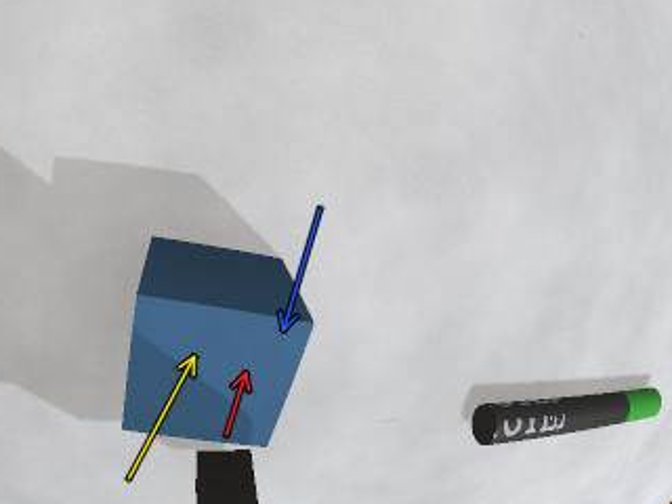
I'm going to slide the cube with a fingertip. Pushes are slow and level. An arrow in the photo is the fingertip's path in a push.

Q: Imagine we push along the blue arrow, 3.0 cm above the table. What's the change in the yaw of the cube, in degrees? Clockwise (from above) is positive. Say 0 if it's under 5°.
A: 17
